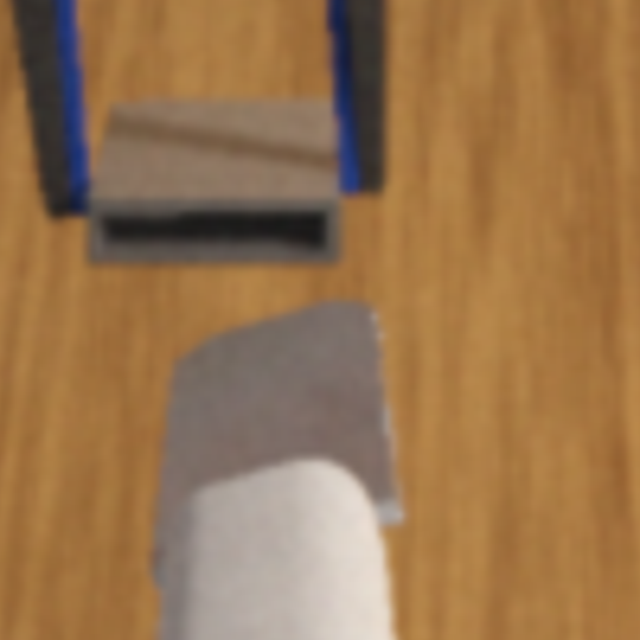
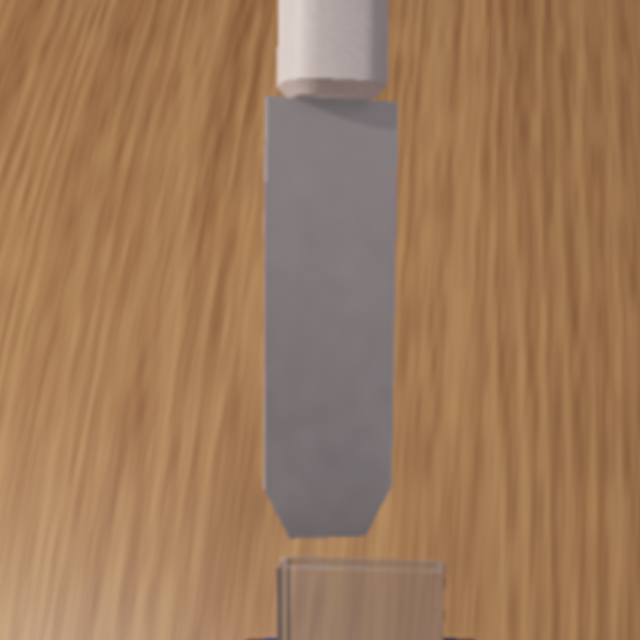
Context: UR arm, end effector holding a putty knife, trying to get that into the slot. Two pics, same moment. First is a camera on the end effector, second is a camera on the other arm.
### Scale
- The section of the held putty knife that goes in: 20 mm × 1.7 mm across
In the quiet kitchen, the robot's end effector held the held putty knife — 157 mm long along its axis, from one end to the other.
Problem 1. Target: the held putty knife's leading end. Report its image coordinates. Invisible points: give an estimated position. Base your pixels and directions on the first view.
(275, 320)

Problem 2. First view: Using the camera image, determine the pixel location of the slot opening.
(213, 232)

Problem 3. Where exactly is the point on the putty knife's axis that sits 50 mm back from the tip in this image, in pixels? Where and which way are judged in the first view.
(275, 474)

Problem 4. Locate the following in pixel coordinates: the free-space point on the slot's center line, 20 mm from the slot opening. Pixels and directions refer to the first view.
(209, 282)

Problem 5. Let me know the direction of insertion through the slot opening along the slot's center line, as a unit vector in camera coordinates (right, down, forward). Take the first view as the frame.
[-0.01, -0.44, 0.90]

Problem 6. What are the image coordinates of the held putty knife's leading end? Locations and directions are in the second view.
(327, 537)

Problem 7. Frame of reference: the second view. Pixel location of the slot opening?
(362, 563)

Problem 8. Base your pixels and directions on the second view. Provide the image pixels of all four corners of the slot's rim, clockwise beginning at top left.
(290, 557), (436, 562), (436, 568), (286, 563)

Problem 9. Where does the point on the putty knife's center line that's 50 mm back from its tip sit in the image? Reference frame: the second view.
(330, 214)

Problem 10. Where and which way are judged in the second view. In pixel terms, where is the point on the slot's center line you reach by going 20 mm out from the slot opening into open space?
(363, 429)

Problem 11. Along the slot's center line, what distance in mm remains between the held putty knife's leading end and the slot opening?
2.0 mm

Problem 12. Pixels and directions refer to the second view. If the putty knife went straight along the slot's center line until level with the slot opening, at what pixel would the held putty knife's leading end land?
(327, 549)

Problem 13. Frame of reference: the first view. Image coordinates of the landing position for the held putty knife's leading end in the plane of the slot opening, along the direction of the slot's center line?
(275, 315)

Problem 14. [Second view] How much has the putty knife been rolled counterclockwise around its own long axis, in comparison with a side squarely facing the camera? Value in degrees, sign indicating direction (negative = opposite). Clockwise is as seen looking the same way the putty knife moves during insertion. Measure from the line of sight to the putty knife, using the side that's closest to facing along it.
10.9

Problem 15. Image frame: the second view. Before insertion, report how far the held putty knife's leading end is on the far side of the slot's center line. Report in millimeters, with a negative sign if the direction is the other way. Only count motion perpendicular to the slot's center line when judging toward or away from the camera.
9.0

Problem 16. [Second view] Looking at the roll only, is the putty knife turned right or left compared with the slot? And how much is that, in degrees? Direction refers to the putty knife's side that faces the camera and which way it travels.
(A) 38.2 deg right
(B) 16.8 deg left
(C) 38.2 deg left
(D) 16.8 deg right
D
